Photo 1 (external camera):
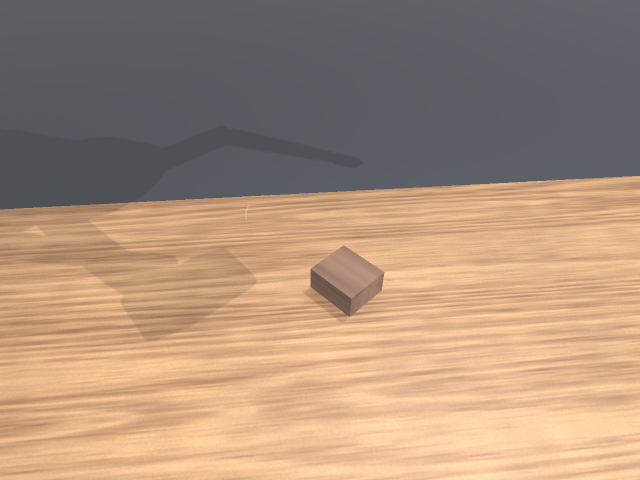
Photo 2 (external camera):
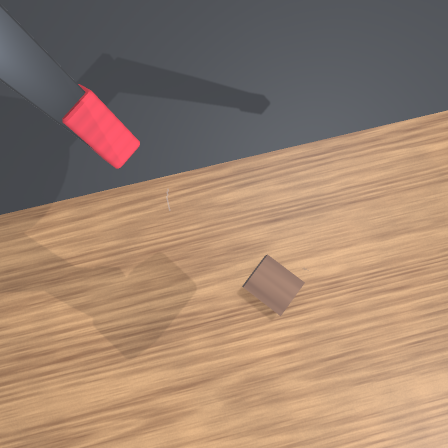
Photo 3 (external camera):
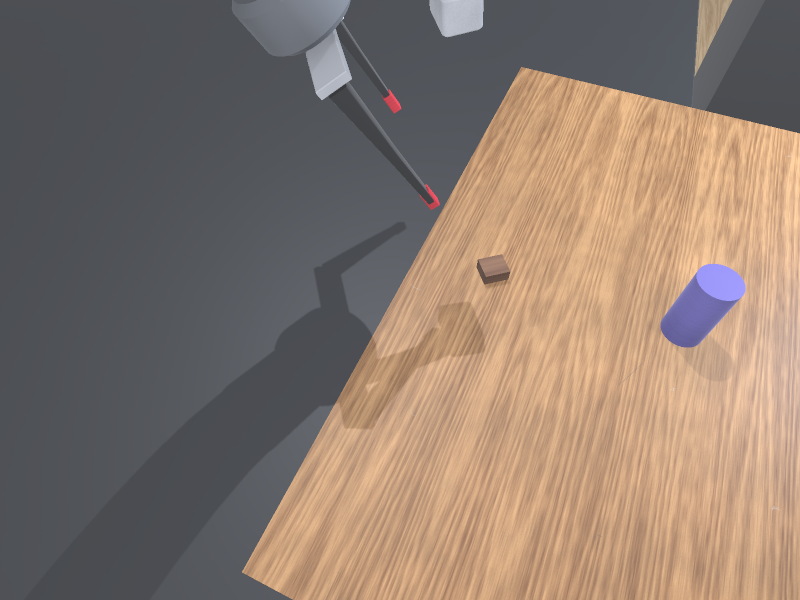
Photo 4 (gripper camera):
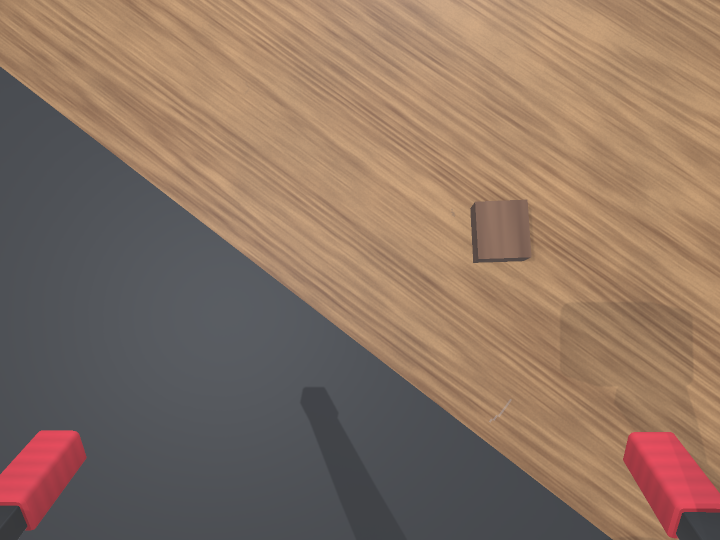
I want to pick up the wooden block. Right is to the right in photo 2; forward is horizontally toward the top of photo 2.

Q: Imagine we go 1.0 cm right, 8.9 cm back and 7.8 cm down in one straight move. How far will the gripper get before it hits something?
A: All the way
